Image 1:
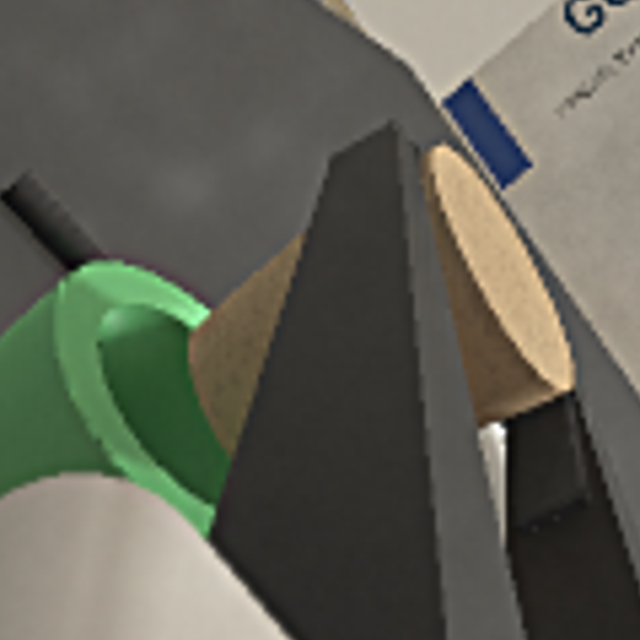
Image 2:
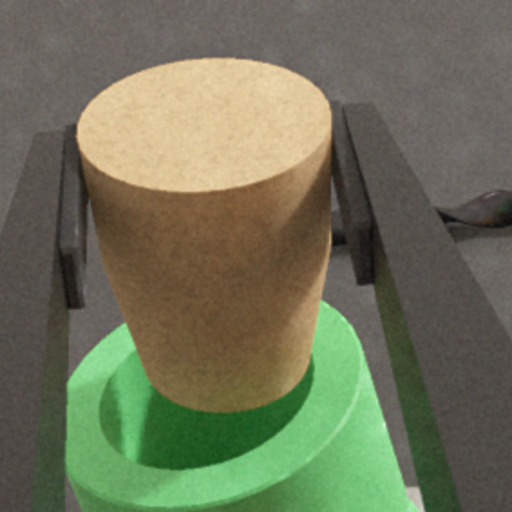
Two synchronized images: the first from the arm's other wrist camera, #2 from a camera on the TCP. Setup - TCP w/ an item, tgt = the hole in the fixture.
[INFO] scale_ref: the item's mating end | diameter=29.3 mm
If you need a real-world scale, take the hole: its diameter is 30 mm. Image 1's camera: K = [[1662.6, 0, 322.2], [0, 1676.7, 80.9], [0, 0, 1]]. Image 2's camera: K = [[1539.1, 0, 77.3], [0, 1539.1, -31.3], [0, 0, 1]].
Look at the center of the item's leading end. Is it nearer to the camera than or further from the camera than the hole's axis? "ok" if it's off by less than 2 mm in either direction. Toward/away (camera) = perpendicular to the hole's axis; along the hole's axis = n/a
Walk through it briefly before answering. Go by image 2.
Image 2: leading end at (225, 355), hole at (205, 386)
Image 1: leading end at (242, 406), hole at (192, 406)
Let g be the gap along the axis, d the offset away from image 2's camera, and s the offset to the right in image 2
s ≈ 4.0 mm
In image 2 it looks 2.9 mm out along the axis: 0.78 g + 0.63 d - 0.01 s = 2.9
In image 1 it looks 3.8 mm across the axis (down is positive): -0.55 d + 0.84 s = 3.8
Solving: g = 4.4 mm, d = -0.8 mm
Answer: ok
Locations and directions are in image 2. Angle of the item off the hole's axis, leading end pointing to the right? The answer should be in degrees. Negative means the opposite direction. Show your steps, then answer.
Leading end at (225, 355)
30 mm back along its center line: (207, 163)
If it were straight, that would be at (160, 170)
The difference has a component of 46.0 px to the right
At about 8.02 px/mm, that's 46.0 / 8.02 = 5.7 mm
Its tail end leans asin(5.7 / 30) = 11° that way, so its leading end points to the left
Answer: -11
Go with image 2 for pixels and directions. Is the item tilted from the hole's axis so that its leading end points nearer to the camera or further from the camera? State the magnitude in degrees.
2° further
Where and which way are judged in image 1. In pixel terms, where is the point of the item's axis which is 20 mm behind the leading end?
(383, 330)
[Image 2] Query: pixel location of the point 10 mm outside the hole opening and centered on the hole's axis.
(183, 328)
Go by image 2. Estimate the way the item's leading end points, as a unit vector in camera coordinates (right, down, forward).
[0.12, 0.90, 0.42]
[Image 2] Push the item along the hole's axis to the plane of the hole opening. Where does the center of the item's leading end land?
(234, 380)
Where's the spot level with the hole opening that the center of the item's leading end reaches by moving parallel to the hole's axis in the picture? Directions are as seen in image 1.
(216, 427)
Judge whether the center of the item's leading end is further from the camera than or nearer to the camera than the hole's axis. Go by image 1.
Further
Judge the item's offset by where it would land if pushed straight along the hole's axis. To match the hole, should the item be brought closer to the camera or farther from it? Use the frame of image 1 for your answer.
Closer
